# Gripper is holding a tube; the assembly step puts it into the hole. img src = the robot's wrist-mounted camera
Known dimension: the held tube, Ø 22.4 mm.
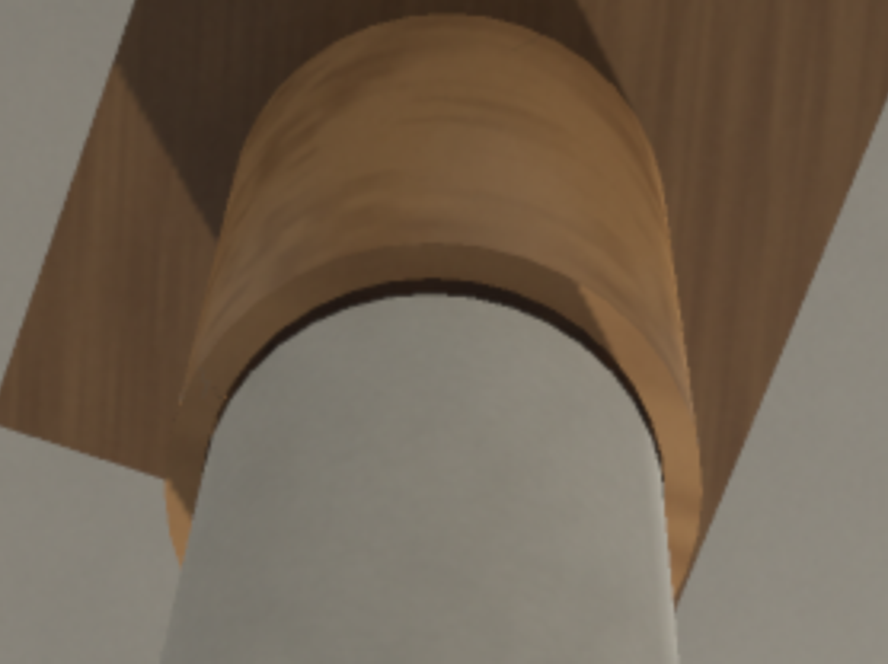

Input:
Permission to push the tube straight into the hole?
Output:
Yes. It's lined up and straight, so guide it straight in.
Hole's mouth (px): (433, 493)
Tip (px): (432, 509)
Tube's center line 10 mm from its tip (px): (425, 620)
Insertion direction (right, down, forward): [0.00, -0.23, 0.97]
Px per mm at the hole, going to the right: 20.4
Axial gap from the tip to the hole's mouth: 0.0014 m
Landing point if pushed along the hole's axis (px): (433, 494)
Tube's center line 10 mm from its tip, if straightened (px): (426, 620)
